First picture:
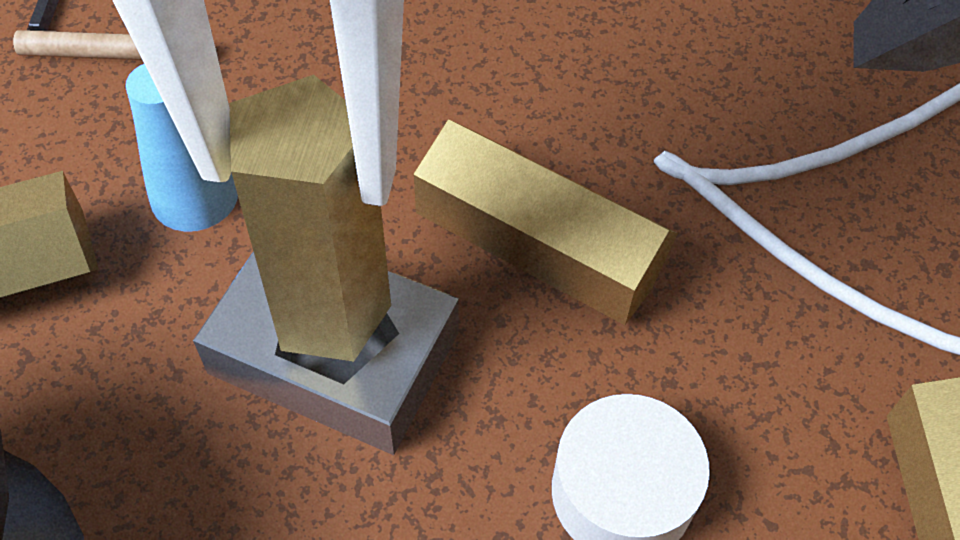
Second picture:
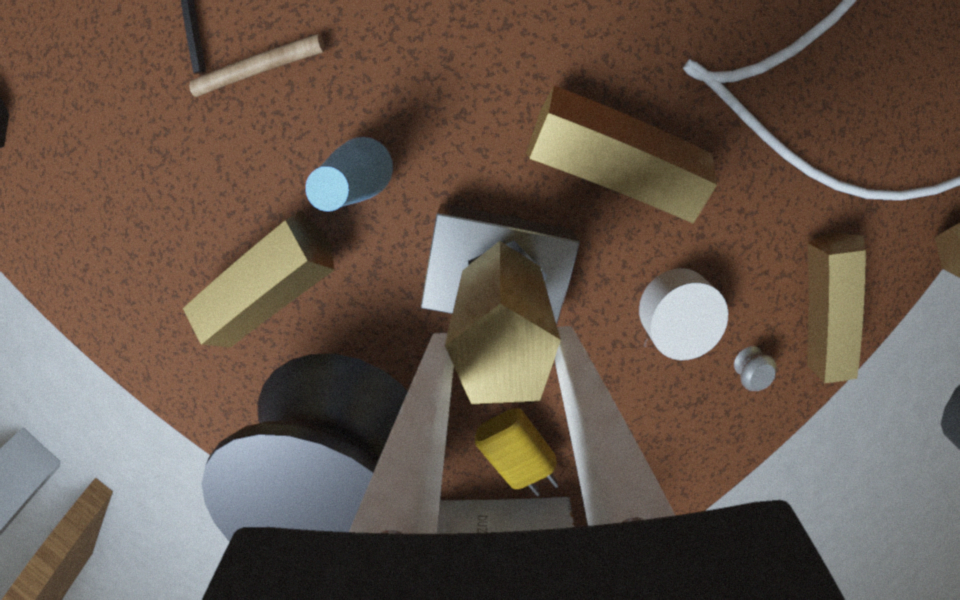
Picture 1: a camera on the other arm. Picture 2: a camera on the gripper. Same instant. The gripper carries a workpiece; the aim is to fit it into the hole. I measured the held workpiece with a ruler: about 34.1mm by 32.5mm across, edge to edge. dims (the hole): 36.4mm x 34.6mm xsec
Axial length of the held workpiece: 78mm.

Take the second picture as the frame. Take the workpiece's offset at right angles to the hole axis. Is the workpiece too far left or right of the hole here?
left
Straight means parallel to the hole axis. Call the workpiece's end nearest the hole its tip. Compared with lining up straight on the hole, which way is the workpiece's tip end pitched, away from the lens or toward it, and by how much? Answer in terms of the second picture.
Away from the lens, 3°
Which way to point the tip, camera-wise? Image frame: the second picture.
Toward the camera.
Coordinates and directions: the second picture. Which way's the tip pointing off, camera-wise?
Away from the camera.
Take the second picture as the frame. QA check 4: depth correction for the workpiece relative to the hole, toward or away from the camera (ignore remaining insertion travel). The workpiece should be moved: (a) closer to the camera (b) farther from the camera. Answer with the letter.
b
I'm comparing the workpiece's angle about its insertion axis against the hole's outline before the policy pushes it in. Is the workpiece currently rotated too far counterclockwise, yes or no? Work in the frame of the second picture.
Yes.
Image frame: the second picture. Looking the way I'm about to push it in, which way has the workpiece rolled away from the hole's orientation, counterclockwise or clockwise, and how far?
Counterclockwise, 15°.
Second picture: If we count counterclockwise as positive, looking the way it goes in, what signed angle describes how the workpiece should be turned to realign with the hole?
-15°
